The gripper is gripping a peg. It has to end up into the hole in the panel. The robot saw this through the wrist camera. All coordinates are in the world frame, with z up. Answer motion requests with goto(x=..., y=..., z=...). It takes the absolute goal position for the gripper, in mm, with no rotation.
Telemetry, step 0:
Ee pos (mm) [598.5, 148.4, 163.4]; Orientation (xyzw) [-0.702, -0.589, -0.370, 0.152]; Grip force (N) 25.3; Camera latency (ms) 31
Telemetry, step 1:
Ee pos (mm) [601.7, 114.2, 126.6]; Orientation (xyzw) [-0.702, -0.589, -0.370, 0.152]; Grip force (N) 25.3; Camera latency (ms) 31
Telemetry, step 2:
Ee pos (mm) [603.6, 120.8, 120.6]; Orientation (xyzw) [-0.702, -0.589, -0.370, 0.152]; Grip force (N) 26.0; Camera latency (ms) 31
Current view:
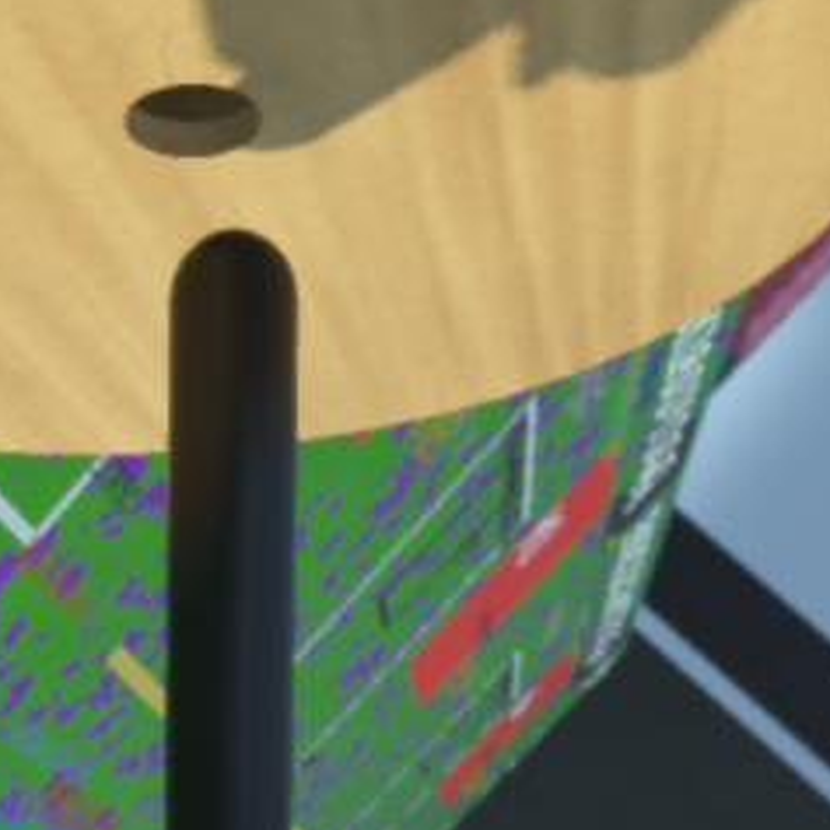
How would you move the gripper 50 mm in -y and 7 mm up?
goto(x=603.6, y=70.8, z=127.6)

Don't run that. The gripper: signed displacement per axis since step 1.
[1.9, 6.6, -6.0]

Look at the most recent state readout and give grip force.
26.0 N
